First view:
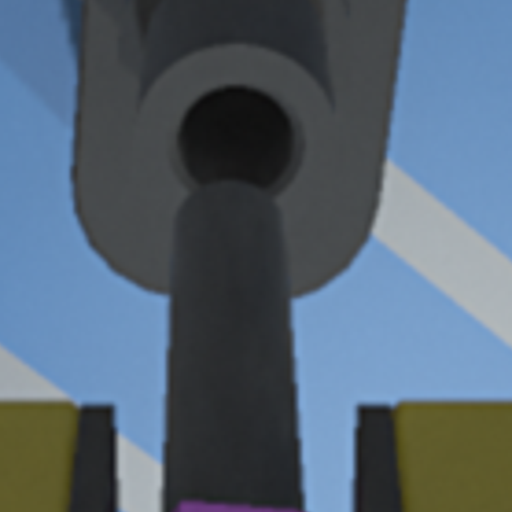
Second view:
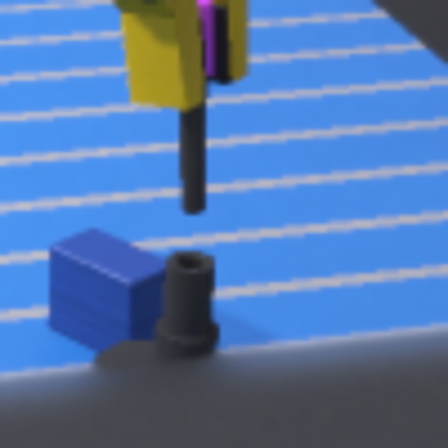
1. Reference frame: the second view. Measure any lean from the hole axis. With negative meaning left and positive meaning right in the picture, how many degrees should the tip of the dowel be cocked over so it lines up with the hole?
-3°
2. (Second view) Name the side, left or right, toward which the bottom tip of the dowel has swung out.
right
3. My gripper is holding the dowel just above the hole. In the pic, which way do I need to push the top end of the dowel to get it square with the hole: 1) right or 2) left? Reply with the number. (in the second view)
1
